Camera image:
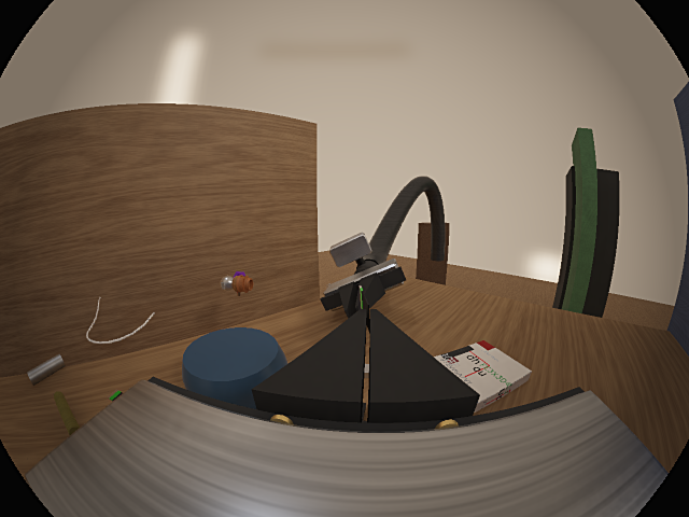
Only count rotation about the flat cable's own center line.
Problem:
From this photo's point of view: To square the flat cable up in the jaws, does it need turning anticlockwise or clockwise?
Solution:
clockwise
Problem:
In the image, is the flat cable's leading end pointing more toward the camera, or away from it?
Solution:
away
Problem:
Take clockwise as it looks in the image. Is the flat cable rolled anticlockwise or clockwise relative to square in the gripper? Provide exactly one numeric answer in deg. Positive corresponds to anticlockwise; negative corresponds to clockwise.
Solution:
4
